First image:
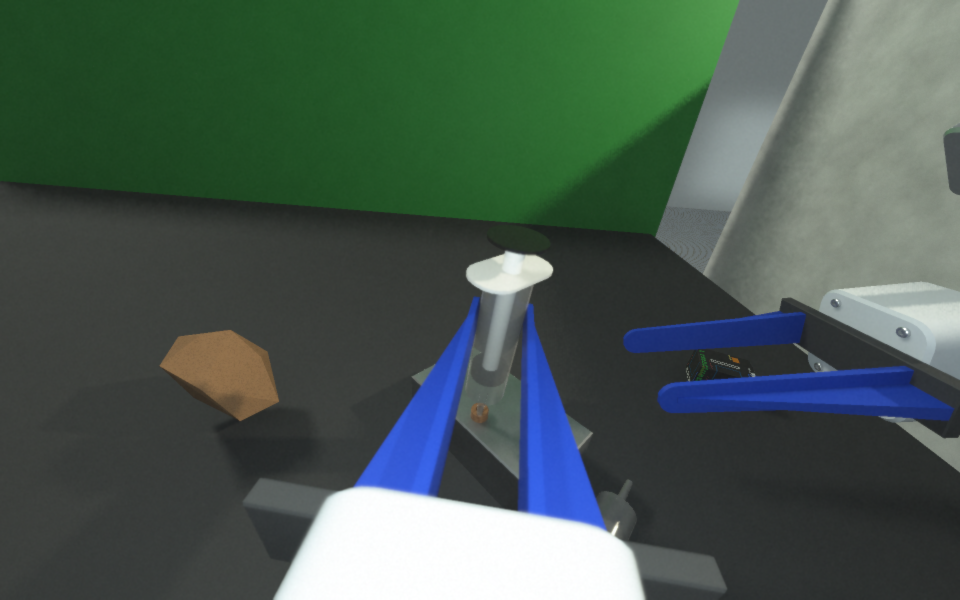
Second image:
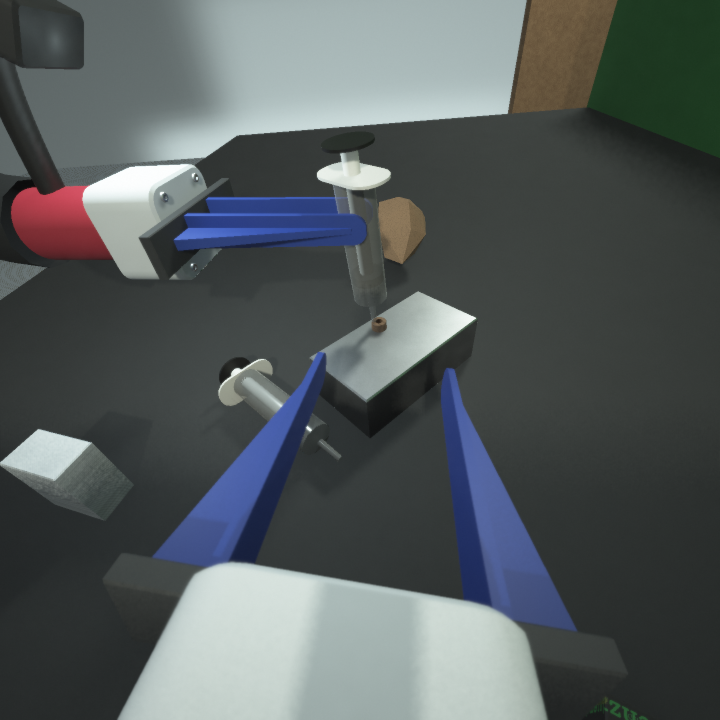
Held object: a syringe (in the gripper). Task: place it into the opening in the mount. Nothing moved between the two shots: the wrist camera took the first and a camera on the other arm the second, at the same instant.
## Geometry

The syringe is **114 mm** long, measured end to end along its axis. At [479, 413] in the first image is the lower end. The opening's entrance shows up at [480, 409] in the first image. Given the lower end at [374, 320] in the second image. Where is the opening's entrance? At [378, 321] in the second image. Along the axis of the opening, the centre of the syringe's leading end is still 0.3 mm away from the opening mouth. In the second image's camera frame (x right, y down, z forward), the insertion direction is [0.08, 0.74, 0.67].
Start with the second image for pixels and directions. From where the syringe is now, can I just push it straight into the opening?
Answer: Not yet. Swing the syringe's tail end 4° right and 4° to the far side, pivoting on its lower end. Shift the syringe 3.3 mm right. Then slide it straight in.
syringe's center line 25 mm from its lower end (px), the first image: [485, 384]
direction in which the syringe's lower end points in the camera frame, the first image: [-0.14, 0.82, 0.55]
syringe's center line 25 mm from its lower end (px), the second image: [369, 291]
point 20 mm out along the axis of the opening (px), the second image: [377, 296]
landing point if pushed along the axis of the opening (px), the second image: [374, 321]
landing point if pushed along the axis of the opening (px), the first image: [479, 413]
